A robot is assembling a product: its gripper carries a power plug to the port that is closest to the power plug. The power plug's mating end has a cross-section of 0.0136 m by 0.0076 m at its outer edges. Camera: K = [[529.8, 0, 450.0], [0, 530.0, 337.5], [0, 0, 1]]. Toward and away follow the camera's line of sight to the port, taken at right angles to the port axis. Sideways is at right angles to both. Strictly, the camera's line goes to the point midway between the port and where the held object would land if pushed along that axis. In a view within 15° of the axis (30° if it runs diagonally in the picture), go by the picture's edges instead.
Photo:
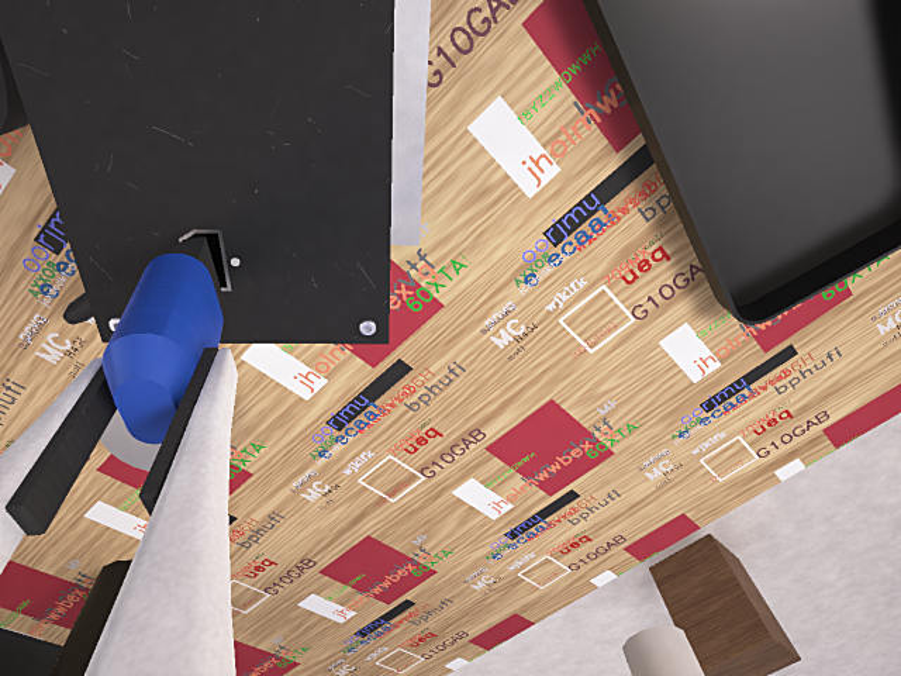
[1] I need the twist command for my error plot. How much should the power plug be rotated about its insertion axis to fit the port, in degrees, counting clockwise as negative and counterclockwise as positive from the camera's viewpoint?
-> -6°
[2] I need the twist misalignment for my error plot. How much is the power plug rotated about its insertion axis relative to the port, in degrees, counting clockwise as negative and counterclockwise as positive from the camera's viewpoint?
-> 6°
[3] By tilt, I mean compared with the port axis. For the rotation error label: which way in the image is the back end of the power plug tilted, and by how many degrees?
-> Right, 7°
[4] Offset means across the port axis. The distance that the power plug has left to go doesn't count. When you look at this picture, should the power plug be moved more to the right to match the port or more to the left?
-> right
